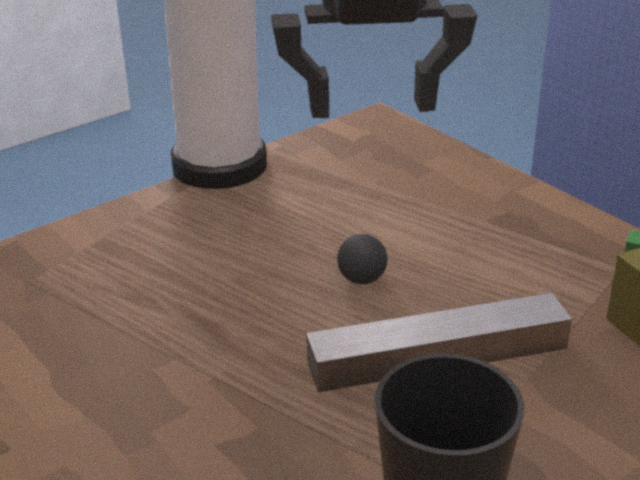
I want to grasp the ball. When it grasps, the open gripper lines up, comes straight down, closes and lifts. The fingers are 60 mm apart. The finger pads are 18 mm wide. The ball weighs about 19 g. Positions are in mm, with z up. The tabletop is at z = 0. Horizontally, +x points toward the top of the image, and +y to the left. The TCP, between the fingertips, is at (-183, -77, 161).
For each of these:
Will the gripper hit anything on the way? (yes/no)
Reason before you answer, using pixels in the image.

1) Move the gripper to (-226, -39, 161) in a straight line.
Path of the gripper's tip: (372, 108) to (315, 139)
Height above the table: 161 mm to 161 mm
Nothing is in the way.
Answer: no
